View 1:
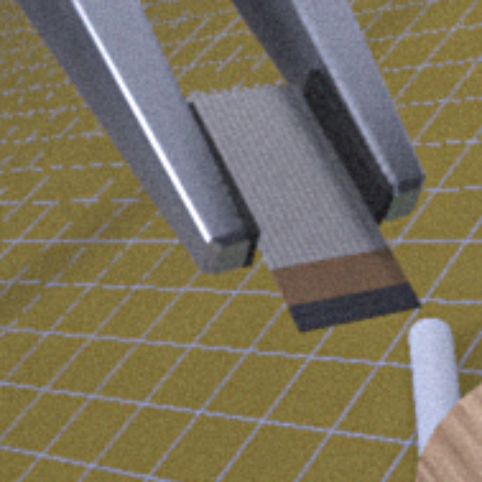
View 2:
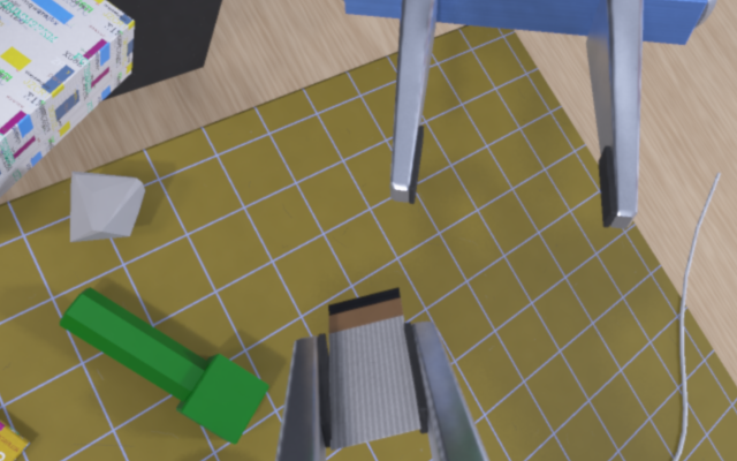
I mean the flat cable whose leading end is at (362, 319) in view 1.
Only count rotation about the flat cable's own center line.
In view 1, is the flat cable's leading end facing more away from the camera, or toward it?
toward
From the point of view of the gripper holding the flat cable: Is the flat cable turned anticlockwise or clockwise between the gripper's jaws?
anticlockwise
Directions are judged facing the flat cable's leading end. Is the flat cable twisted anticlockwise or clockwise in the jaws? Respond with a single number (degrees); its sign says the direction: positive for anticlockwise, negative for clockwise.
-11
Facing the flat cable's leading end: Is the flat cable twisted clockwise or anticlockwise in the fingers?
clockwise
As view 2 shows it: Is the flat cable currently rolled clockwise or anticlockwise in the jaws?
anticlockwise
